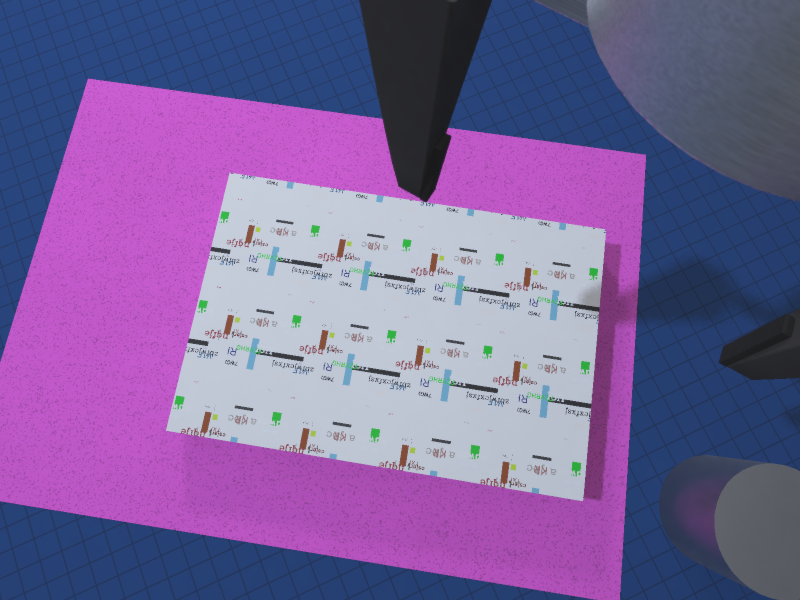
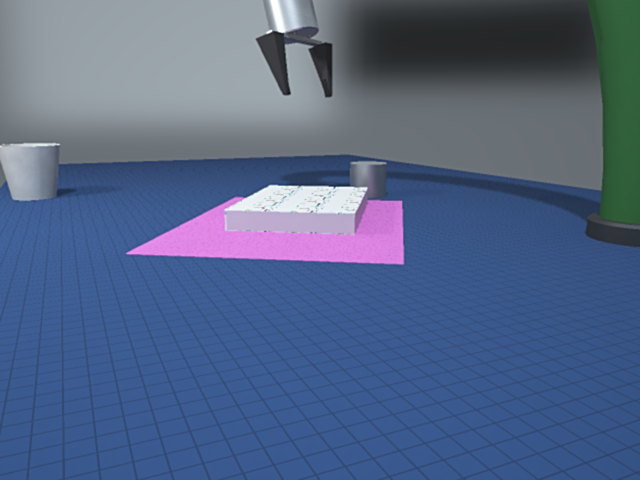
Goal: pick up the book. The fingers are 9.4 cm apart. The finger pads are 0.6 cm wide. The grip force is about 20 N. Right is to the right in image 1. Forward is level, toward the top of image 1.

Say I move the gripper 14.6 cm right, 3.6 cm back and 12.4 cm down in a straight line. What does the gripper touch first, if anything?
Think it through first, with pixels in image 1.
Path of the gripper's tip: (570, 273) to (789, 405)
Height above the table: 14.6 cm to 2.2 cm
Nothing is in the way.
Answer: Nothing
